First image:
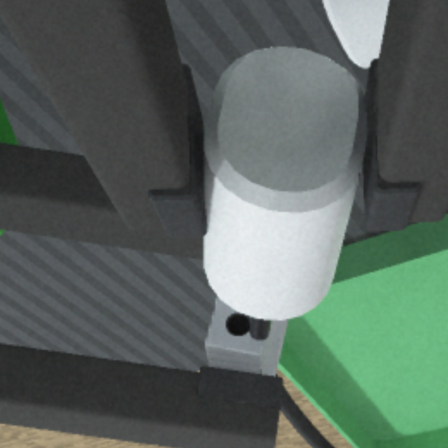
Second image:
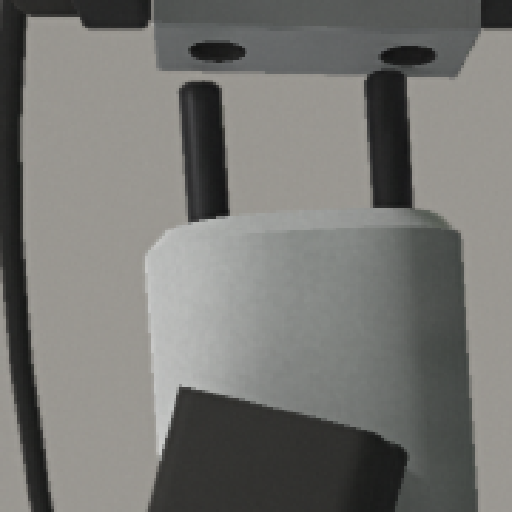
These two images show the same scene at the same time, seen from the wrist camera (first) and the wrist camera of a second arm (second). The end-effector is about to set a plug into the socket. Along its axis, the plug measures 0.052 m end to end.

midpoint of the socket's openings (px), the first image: (248, 285)
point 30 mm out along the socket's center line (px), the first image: (239, 202)
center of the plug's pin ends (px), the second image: (292, 79)
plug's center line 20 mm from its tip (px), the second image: (305, 275)
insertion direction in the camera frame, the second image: [0.00, -1.00, 0.06]
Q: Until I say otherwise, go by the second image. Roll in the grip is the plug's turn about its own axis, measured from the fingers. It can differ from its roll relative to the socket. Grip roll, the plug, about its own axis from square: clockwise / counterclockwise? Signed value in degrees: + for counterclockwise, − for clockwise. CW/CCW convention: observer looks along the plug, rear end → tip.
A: -11
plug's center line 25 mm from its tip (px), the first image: (276, 222)
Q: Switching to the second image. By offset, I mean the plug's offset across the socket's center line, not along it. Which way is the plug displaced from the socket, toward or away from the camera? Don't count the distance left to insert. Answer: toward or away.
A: away
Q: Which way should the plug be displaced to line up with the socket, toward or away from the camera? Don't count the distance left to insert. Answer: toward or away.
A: toward
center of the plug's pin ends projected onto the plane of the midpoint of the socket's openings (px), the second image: (292, 70)
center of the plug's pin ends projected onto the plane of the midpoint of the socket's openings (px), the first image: (267, 296)
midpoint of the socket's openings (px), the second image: (313, 53)
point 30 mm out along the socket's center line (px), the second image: (314, 354)
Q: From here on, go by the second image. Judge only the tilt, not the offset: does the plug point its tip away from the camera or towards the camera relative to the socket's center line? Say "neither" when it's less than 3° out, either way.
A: towards
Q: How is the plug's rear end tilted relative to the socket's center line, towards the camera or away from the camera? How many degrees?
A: away, 5°
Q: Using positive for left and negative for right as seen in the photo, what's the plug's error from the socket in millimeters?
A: +2.1 mm
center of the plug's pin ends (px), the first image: (267, 294)
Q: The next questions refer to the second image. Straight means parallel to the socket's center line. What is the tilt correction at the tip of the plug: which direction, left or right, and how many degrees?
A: Right, 4°
